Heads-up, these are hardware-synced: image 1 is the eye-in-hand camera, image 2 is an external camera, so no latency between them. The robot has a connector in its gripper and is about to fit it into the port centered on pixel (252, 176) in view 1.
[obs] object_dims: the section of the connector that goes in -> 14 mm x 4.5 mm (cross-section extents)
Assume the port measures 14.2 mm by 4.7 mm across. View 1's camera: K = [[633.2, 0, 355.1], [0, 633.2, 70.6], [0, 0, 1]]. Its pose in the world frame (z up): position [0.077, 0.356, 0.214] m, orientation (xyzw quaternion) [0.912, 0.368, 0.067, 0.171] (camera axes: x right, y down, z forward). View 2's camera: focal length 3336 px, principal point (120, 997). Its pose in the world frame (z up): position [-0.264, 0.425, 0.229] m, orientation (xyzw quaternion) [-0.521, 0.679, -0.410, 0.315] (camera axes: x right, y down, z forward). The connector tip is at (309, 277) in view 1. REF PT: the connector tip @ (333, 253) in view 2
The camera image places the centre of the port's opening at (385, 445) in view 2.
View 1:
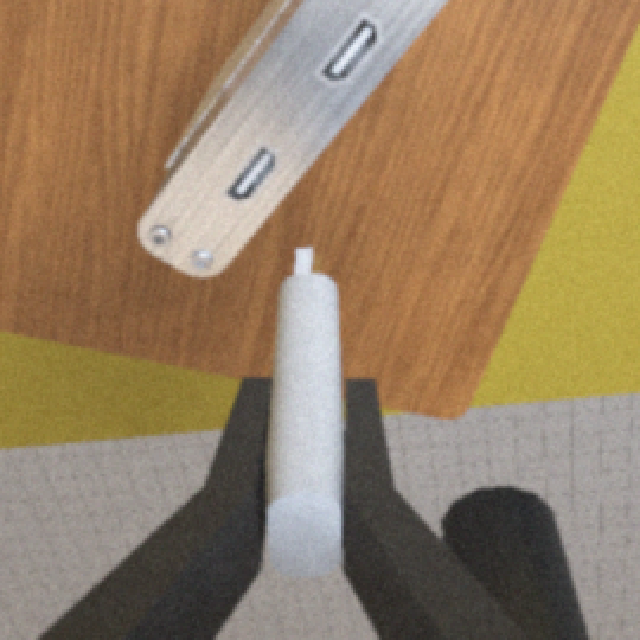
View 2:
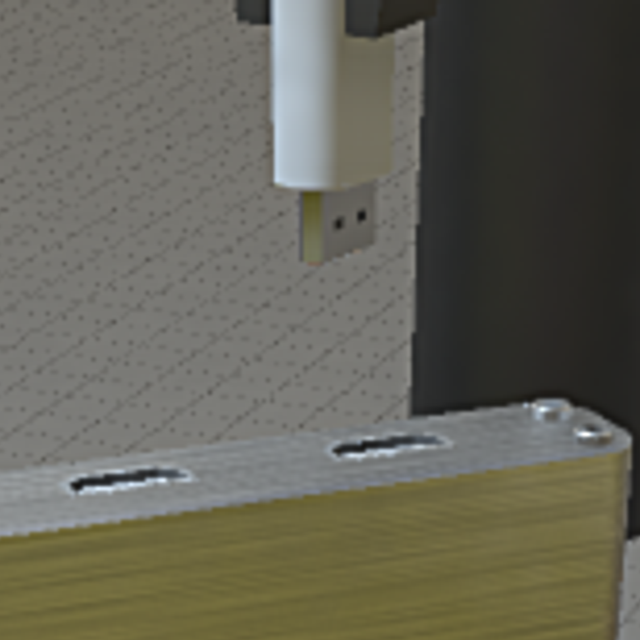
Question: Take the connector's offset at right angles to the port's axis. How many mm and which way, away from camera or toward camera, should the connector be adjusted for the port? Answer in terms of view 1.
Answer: 7 mm toward the camera.
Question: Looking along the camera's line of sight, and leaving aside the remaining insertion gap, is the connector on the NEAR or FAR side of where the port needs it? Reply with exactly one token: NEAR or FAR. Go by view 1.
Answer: FAR
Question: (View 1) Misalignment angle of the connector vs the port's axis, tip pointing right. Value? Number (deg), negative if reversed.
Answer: -4
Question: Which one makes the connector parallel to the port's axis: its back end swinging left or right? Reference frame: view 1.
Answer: Left
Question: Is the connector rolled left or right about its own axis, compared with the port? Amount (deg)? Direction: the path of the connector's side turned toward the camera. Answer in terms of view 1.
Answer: Left, 37 degrees
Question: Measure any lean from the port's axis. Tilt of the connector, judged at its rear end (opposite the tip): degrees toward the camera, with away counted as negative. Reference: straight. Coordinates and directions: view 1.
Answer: -2°
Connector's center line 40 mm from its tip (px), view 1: (306, 496)
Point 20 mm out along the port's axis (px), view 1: (235, 233)
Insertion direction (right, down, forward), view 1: [0.00, -0.36, 0.93]
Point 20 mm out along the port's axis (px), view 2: (391, 284)
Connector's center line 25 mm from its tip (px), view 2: (334, 45)
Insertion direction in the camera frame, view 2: [0.00, 0.89, 0.47]
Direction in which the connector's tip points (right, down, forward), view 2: [0.02, 0.92, 0.40]
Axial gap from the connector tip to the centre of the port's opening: 20 mm
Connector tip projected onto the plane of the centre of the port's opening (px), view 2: (329, 406)
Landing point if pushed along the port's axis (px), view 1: (316, 216)
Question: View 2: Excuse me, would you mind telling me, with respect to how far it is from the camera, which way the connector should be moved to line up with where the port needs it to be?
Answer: Nearer the camera
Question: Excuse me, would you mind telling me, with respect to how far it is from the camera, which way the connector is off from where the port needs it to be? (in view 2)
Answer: Too far from the camera
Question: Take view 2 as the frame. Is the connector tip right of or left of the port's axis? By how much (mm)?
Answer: Left, 7 mm
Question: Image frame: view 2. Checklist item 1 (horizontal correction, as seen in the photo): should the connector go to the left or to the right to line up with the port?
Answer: Right
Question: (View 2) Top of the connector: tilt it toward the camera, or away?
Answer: Toward
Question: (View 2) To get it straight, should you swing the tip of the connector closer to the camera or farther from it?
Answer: farther
